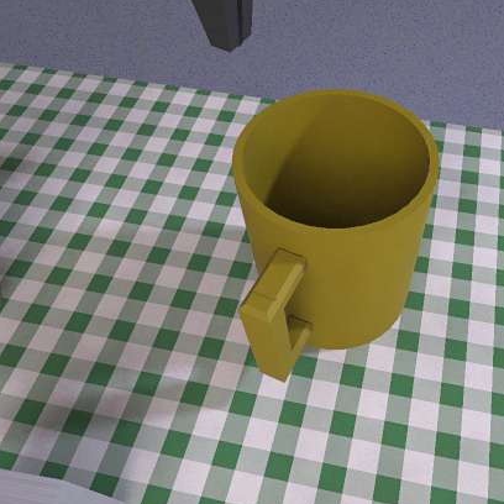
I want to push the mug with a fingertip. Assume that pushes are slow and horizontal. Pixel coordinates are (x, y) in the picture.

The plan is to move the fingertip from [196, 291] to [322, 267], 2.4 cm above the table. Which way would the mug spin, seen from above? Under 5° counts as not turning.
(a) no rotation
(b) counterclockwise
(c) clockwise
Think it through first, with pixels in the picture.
In the picture, it goes mostly right.
The center of mass is at [329, 249]. Projected to the push's height, it's at [329, 267].
The push's line passes through the center of mass.
Pushing right, through the center of mass, slides it with almost no turn.
Answer: a
